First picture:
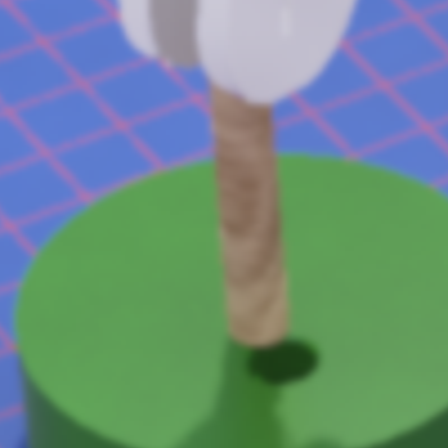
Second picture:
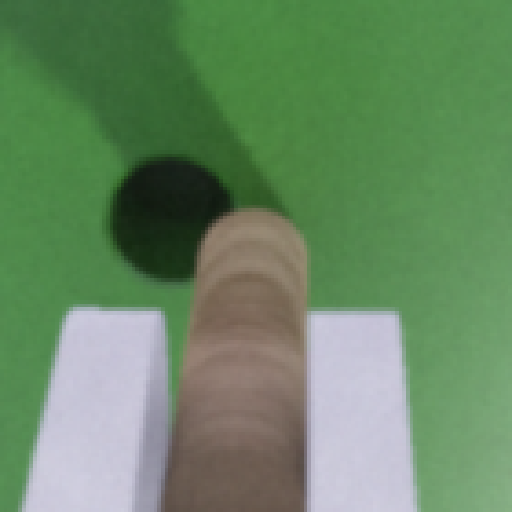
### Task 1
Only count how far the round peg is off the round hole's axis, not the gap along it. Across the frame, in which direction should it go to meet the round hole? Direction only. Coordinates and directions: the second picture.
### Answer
left
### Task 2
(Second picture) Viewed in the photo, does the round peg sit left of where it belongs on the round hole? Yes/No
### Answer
No
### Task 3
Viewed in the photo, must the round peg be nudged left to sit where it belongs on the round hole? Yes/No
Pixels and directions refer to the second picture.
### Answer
Yes
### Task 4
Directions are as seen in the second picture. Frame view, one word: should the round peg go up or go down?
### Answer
up
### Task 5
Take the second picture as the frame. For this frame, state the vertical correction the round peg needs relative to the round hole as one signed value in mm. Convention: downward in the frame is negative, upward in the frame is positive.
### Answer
+2.5 mm
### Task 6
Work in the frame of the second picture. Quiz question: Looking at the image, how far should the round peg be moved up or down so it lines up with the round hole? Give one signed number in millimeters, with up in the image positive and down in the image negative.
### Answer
+2.5 mm
